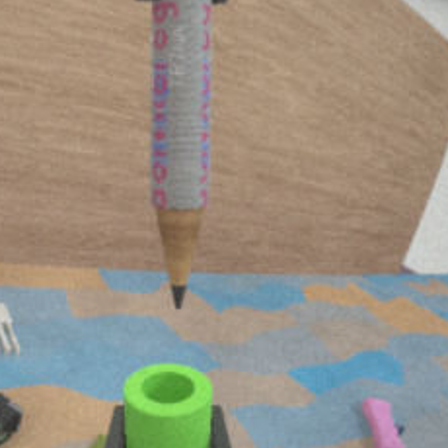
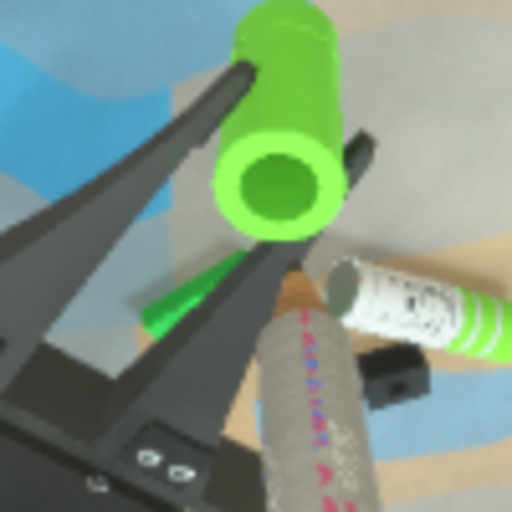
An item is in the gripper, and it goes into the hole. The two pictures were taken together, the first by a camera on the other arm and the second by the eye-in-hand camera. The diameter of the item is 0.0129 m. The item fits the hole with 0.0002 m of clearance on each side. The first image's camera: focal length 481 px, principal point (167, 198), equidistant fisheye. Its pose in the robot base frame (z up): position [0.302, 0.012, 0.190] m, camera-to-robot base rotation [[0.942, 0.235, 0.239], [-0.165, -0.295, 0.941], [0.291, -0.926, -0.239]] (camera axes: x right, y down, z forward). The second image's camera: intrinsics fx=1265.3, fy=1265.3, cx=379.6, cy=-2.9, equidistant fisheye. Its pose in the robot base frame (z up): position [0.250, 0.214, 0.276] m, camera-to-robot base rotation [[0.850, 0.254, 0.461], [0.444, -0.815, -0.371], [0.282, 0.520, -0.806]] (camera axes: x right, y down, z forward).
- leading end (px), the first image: (178, 308)
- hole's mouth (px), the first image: (167, 387)
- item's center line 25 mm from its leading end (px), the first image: (179, 199)
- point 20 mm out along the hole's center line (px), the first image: (167, 316)
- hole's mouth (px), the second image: (279, 188)
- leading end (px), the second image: (294, 261)
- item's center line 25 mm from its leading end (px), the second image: (304, 353)
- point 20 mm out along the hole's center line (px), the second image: (276, 256)
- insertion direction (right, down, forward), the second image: [-0.05, -0.38, 0.92]
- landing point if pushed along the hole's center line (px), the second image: (295, 188)
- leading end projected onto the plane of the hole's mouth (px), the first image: (177, 383)

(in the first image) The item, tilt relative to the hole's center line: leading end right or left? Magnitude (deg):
0°

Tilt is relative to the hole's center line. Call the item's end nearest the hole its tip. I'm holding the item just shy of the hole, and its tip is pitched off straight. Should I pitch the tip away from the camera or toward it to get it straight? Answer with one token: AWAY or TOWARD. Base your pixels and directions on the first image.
AWAY

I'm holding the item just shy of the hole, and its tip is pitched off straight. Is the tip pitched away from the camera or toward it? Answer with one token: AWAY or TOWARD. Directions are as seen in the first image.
TOWARD
